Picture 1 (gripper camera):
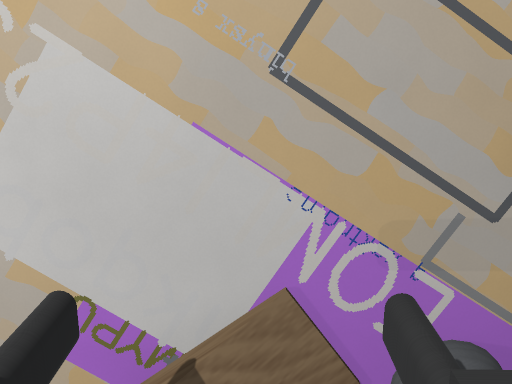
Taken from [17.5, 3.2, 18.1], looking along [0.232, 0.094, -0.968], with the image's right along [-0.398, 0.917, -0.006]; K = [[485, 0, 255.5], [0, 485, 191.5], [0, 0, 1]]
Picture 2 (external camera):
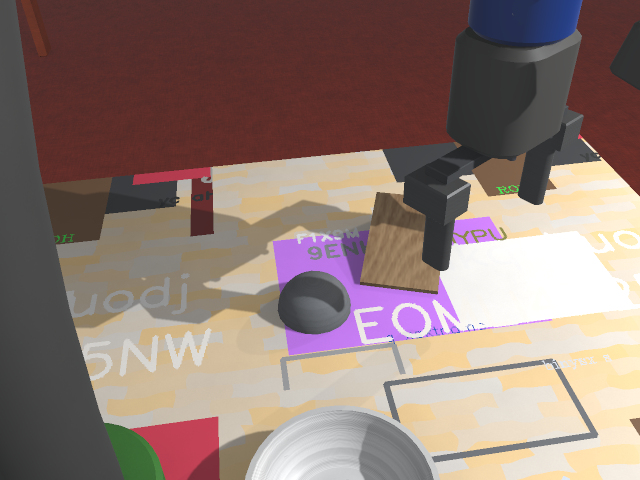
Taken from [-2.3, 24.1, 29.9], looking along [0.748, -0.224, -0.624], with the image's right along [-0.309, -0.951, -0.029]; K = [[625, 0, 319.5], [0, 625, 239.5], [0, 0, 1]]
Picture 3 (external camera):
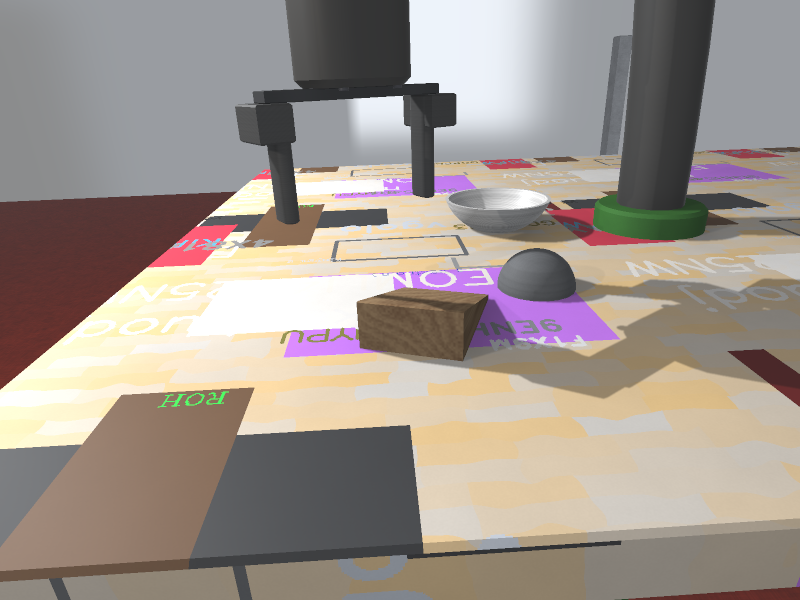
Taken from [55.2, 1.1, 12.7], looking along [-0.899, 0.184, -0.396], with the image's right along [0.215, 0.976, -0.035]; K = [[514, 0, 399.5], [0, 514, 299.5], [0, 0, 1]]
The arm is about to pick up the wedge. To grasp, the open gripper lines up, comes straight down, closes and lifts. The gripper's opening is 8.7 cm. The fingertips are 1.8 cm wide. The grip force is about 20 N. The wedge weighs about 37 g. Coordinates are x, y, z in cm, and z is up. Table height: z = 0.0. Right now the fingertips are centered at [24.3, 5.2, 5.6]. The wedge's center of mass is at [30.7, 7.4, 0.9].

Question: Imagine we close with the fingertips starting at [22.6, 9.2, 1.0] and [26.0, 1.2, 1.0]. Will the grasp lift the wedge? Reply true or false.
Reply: false
